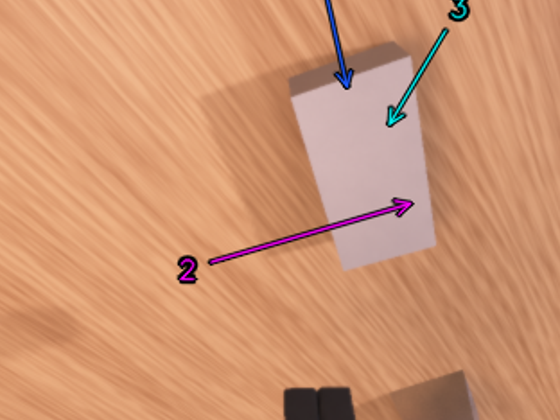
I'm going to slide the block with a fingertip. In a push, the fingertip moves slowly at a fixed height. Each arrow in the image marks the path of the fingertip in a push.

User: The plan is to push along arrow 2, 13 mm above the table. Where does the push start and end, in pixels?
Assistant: From (210, 262) to (410, 203)

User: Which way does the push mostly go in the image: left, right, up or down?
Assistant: right

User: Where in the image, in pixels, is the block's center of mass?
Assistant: (366, 166)

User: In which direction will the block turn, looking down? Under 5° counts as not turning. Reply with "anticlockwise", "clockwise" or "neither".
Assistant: anticlockwise
